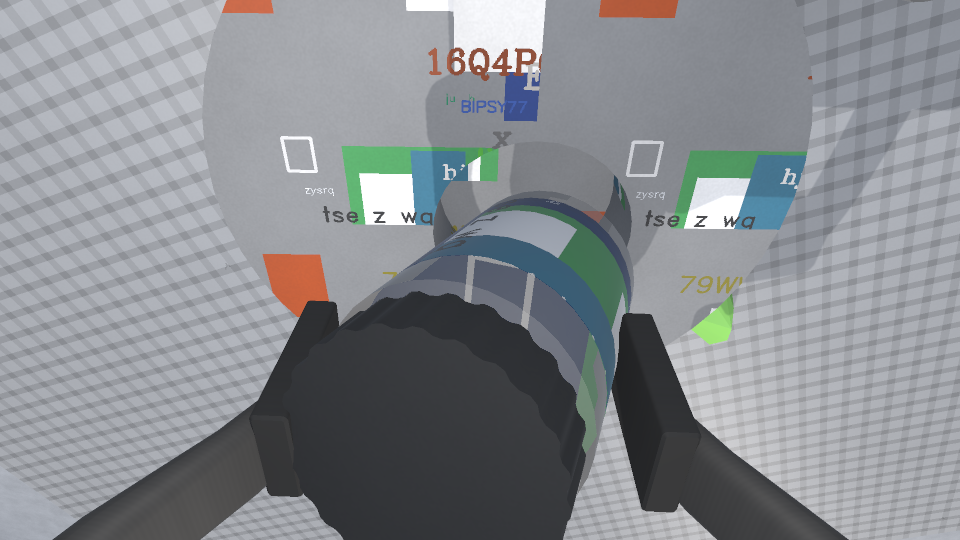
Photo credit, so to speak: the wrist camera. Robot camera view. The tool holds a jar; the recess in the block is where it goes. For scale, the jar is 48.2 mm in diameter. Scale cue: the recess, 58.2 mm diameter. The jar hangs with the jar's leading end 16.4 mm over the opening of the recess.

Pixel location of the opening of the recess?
(531, 234)
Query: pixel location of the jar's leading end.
(544, 276)
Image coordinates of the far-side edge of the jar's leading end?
(546, 348)
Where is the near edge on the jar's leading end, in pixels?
(541, 196)
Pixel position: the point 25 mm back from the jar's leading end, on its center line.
(520, 311)
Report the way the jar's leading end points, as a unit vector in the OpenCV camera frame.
[0.33, -0.34, 0.88]
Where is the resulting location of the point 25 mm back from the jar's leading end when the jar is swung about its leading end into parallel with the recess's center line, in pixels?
(553, 338)
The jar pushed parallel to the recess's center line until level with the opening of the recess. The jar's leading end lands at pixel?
(539, 243)
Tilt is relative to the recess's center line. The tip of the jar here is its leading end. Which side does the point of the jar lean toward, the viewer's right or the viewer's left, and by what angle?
The viewer's right, 15.7°
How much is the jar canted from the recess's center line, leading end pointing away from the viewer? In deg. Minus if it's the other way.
+18.7
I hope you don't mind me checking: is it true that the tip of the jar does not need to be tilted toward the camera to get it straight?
No
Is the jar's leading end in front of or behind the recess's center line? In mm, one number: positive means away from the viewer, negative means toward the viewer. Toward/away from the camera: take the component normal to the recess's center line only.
+3.4
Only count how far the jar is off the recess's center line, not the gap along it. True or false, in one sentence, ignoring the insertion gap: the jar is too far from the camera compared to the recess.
True, it is too far from the camera.
